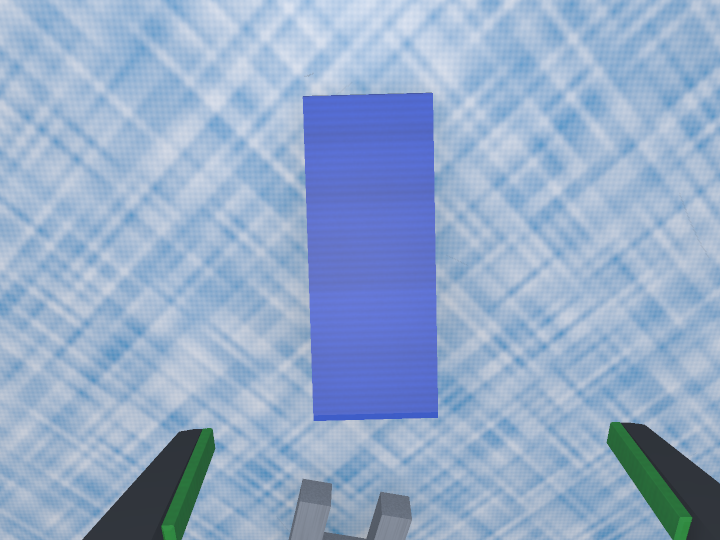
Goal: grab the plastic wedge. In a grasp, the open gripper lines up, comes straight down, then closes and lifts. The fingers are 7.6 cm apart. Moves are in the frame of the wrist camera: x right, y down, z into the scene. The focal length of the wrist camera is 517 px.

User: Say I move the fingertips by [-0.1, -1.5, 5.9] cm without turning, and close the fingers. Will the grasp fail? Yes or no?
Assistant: No
